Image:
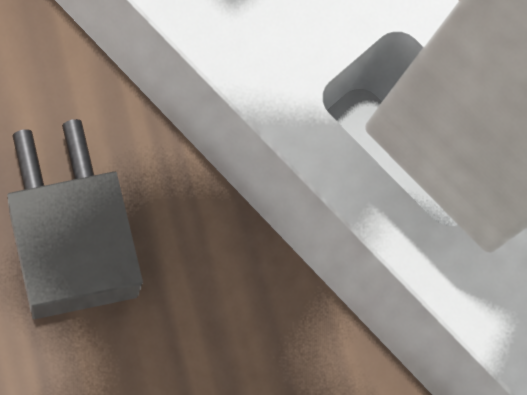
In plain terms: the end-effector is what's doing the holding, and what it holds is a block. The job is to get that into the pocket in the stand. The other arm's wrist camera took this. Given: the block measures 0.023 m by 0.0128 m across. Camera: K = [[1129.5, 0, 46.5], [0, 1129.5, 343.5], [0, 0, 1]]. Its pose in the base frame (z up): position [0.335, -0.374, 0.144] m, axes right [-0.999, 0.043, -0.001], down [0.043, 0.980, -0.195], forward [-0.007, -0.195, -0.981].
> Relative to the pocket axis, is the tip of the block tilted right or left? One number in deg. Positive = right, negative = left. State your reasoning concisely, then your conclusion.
Tip at (457, 161)
10 mm back along its center line: (491, 128)
If it were straight, that would be at (487, 132)
The difference has a component of 4.8 px right
At about 8.33 px/mm, that's 4.8 / 8.33 = 0.6 mm
Its top leans asin(0.6 / 10) = 3° that way, so its tip points left
Final answer: -3
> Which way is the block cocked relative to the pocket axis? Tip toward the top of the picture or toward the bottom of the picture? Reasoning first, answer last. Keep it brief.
Tip at (457, 161)
10 mm back along its center line: (491, 128)
If it were straight, that would be at (487, 132)
The difference has a component of 4.1 px toward the top of the picture
At about 7.89 px/mm, that's 4.1 / 7.89 = 0.5 mm
Its top leans asin(0.5 / 10) = 3° that way, so its tip points toward the bottom of the picture
Final answer: down
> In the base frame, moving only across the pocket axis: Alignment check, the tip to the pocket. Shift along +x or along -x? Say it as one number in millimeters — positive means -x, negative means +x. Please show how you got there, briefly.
Move right ≈ 0.2 mm, along [-1.00, 0.04, 0.00]
Move toward the bottom of the picture ≈ -9.6 mm, along [0.04, 1.00, 0.00]
x: 0.2 × -1.0 + -9.6 × 0.04 = -0.6 mm
Final answer: 0.6
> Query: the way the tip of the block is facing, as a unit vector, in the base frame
[0.06, 0.05, -1.00]
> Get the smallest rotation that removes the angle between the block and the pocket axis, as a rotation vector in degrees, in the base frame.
[-3, 3, 0]
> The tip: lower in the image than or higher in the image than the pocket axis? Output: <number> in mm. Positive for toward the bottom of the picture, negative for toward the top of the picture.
9.6
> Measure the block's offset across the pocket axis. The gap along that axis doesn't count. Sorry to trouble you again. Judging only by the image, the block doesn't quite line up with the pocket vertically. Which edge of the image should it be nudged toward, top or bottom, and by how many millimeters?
Top, 9.6 mm
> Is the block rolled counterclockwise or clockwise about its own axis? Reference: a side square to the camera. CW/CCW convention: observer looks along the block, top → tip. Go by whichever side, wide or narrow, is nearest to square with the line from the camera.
clockwise
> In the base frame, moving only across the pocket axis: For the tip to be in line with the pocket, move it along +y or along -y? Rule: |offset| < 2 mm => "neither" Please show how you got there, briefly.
Move right ≈ 0.2 mm, along [-1.00, 0.04, 0.00]
Move toward the bottom of the picture ≈ -9.6 mm, along [0.04, 1.00, 0.00]
y: 0.2 × 0.04 + -9.6 × 1.0 = -9.6 mm
Final answer: -y
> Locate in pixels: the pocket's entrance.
(423, 126)
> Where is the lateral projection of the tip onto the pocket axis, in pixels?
(453, 91)
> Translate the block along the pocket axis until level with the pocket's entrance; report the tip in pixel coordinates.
(426, 192)
